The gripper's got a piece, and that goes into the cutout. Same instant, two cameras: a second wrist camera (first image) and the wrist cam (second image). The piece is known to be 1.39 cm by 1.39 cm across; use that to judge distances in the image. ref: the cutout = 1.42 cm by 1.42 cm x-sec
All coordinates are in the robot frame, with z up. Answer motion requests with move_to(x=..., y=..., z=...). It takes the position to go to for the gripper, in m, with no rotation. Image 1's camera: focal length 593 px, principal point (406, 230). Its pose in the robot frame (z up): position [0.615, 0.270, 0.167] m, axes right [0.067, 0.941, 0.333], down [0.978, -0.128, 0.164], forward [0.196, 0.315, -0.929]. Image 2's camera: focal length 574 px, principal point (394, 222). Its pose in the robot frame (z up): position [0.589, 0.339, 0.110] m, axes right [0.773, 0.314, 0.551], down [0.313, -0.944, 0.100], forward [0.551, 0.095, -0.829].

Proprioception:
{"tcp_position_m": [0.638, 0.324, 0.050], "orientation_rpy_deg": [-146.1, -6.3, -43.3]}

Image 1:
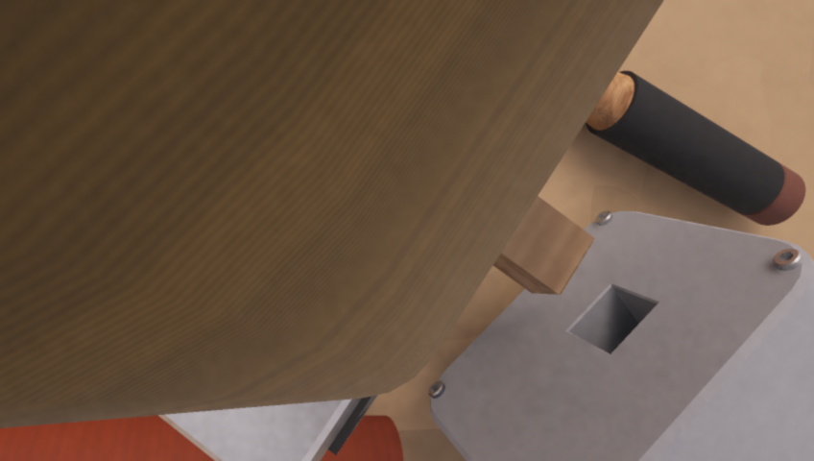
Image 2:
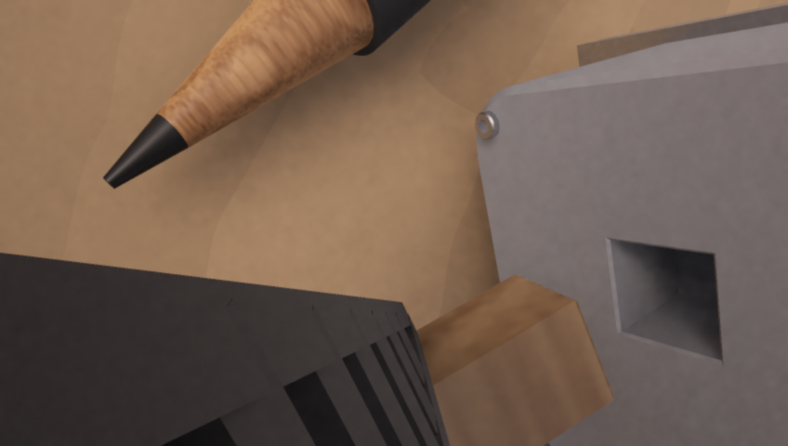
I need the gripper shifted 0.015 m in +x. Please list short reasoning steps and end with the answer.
Now at [0.638, 0.324, 0.050]
Move by [0.015, 0.000, 0.000]
x: 0.638 + 0.015 = 0.653
y: 0.324 + 0.000 = 0.324
z: 0.050 + 0.000 = 0.050
=> move_to(x=0.653, y=0.324, z=0.050)

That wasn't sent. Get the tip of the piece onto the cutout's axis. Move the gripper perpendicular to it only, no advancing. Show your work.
Now at [0.638, 0.324, 0.050]
Move by [0.000, 0.000, 0.005]
x: 0.638 + 0.000 = 0.638
y: 0.324 + 0.000 = 0.324
z: 0.050 + 0.005 = 0.055
=> move_to(x=0.638, y=0.324, z=0.055)
